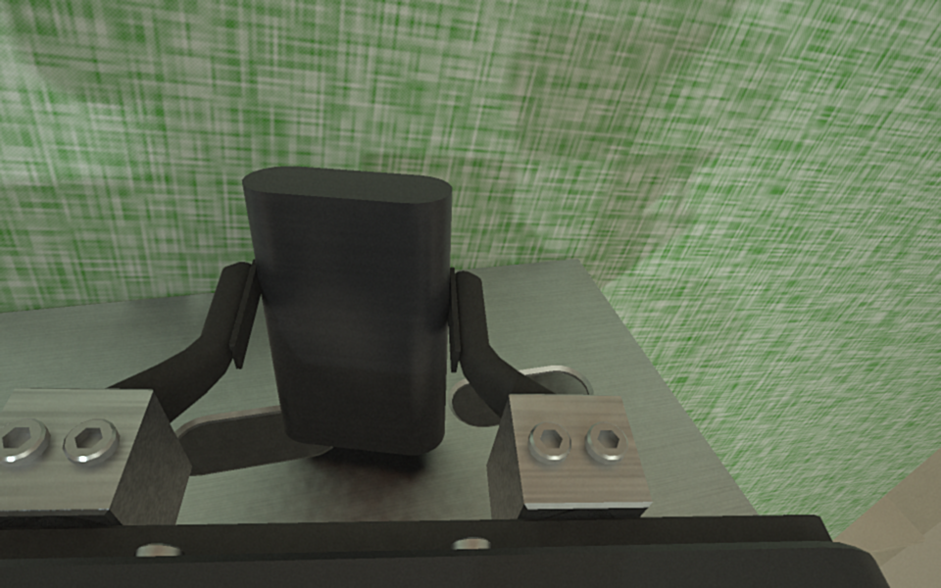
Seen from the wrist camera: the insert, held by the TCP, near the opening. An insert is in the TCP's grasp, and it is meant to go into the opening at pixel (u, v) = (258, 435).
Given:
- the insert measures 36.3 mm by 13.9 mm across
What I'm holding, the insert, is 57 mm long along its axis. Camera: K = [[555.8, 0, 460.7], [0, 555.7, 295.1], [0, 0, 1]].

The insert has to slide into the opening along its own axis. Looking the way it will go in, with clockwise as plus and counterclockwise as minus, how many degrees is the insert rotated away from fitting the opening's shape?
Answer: +21.6°
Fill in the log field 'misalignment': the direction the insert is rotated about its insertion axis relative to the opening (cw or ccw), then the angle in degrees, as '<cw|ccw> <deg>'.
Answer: cw 21.6
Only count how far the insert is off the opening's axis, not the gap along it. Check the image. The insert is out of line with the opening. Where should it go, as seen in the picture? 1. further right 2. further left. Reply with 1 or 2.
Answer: 2
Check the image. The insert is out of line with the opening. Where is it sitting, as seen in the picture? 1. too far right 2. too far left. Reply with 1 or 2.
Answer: 1
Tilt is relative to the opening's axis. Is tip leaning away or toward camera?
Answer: toward
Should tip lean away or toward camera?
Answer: away
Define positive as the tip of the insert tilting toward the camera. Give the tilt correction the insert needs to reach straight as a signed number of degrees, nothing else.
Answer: -8.9
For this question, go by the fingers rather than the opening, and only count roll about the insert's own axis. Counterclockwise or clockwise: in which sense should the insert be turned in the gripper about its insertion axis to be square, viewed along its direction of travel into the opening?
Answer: Counterclockwise
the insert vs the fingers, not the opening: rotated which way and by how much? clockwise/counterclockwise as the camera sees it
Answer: clockwise, 11.4°
